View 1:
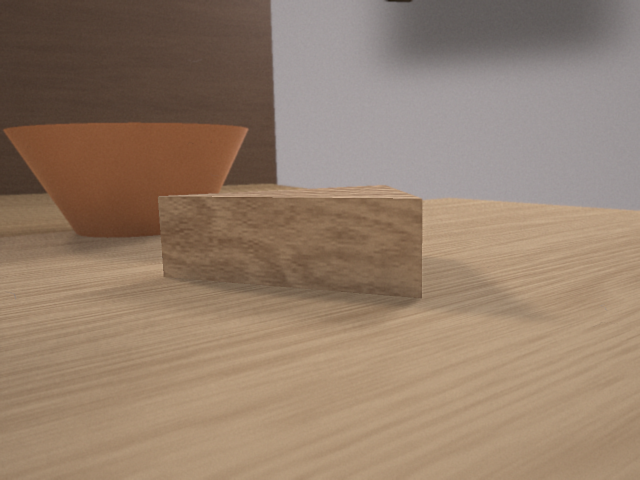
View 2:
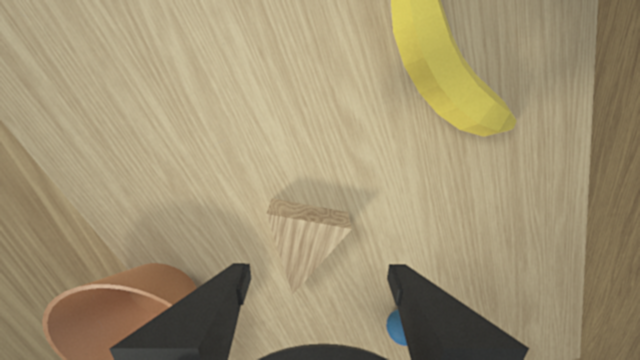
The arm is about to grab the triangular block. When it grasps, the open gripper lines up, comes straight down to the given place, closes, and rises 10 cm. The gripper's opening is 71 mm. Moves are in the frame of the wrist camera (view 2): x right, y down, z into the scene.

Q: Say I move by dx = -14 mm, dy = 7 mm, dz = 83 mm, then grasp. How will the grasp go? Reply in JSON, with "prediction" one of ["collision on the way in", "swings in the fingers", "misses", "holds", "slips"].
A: {"prediction": "holds"}

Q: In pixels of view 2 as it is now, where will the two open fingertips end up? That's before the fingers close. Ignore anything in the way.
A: (260, 244) and (344, 244)

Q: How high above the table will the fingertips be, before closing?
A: 21 mm
